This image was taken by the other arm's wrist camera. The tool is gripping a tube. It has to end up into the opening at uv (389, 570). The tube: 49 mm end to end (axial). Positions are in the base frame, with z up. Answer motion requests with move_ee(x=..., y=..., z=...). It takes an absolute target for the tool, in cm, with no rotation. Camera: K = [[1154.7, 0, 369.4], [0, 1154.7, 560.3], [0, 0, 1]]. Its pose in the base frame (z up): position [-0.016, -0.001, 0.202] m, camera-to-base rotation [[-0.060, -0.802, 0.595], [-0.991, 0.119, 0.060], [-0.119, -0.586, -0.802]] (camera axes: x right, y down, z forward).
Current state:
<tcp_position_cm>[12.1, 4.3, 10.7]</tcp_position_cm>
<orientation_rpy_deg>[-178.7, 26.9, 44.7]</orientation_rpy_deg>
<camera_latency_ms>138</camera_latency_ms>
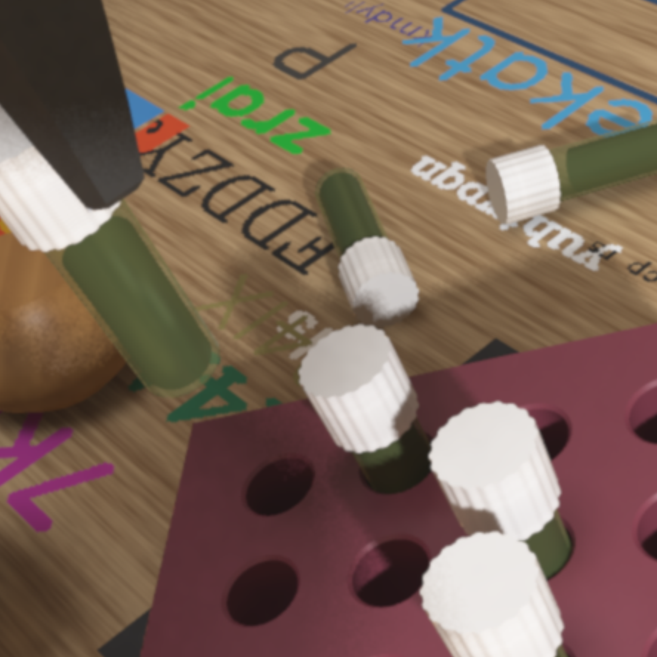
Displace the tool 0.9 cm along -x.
move_ee(x=11.2, y=4.3, z=10.7)
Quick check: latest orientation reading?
[-178.7, 26.9, 44.7]
